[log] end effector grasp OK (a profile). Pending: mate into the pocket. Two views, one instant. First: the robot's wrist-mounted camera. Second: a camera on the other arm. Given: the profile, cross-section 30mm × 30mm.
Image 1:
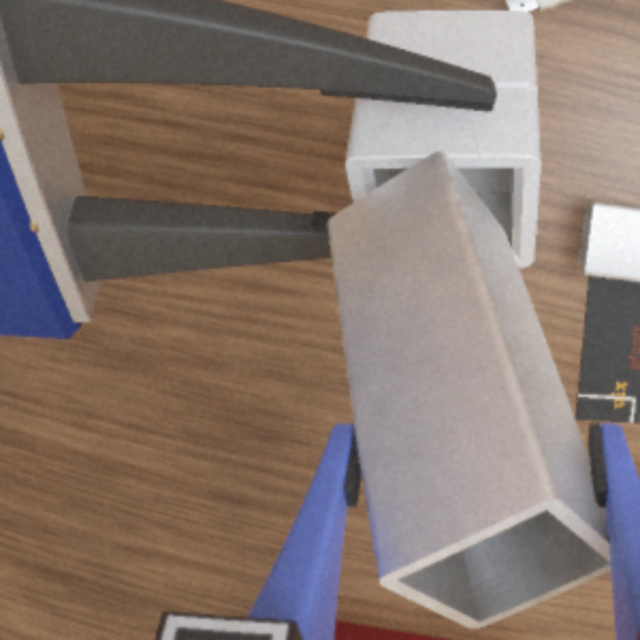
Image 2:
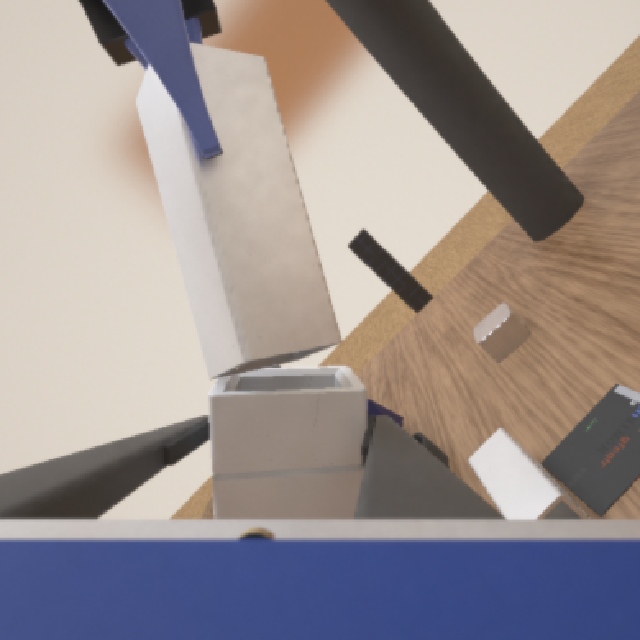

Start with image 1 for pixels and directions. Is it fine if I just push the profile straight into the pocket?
Not yet. Tilt the profile's back end 12 degrees left and 15 degrees farther from the camera, pivoting on its tip. Turn it 27 degrees clockwise, as seen from its back end. Shift the profile 0.60 cm right and 0.32 cm farther from the camera. Then push it straight in.
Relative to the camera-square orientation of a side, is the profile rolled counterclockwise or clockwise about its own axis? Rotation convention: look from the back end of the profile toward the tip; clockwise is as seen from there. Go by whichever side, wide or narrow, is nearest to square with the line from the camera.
Counterclockwise
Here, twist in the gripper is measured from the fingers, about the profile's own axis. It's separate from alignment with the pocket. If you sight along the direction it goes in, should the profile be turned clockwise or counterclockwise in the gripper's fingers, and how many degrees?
Clockwise, 29 degrees
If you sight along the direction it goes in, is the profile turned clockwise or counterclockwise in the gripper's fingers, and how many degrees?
Counterclockwise, 29 degrees
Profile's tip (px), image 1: [418, 228]
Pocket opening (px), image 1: [446, 217]
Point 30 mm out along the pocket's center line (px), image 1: [441, 331]
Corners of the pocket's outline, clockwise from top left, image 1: [371, 174], [514, 173], [512, 255], [387, 256]
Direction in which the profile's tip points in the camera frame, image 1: [-0.23, -0.73, 0.65]
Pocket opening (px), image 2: [289, 378]
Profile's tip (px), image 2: [275, 361]
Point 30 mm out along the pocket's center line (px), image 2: [286, 276]
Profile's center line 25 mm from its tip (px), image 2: [252, 277]
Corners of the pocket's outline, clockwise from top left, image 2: [240, 370], [334, 368], [345, 386], [231, 390]
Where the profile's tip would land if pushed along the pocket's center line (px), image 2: [275, 382]
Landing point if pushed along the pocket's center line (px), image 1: [420, 207]
